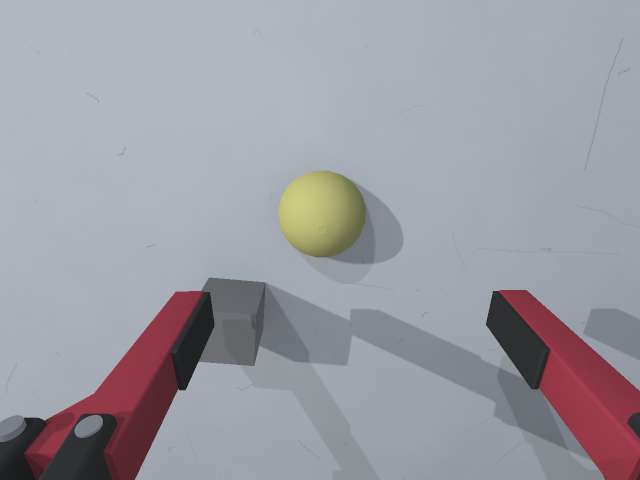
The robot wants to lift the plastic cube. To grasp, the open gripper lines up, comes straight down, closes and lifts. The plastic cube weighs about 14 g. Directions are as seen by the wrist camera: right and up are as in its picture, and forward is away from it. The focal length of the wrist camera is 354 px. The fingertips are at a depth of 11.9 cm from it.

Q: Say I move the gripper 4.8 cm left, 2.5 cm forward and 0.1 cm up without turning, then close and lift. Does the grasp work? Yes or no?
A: Yes

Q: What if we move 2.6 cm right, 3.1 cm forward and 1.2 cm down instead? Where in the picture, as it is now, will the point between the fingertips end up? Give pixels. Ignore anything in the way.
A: (405, 321)

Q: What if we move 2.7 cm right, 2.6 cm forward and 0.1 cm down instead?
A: (412, 298)

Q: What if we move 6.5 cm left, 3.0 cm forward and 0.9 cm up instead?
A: (190, 272)

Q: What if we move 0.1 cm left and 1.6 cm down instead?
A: (346, 355)

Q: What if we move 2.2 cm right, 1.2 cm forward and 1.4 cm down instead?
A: (405, 339)
